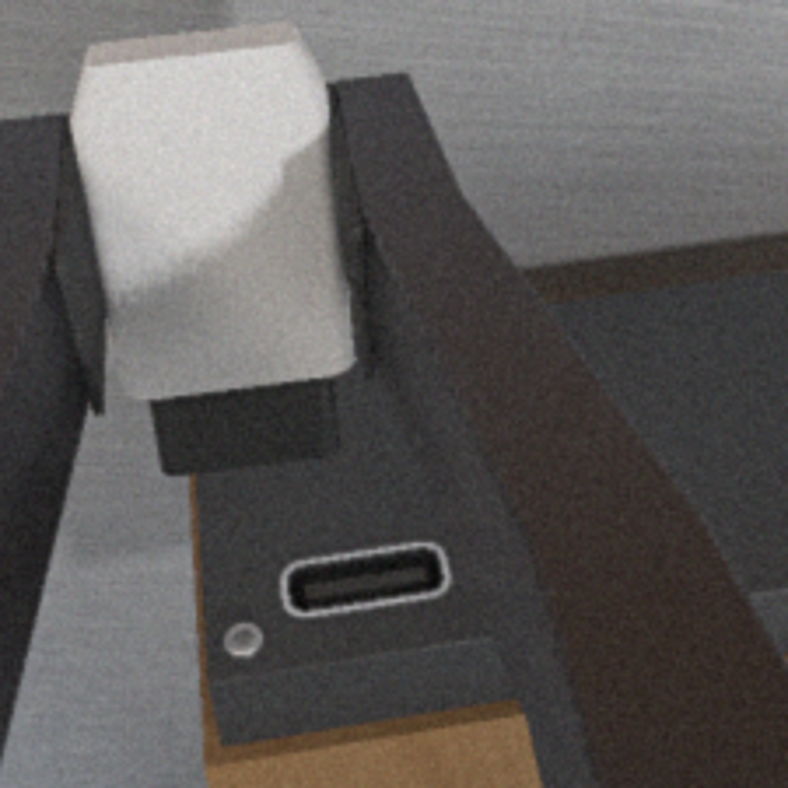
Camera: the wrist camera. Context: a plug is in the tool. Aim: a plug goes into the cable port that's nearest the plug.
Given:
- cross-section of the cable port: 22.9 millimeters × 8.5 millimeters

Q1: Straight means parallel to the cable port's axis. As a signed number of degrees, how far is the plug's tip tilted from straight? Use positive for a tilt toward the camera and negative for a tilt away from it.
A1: +14°
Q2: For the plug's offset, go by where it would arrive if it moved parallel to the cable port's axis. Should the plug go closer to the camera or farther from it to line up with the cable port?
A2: Farther
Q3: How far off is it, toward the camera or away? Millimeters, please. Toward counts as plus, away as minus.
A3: +7.8 mm
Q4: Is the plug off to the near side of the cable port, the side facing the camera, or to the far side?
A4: near
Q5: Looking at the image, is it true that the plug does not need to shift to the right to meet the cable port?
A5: No
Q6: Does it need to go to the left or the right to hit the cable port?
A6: right
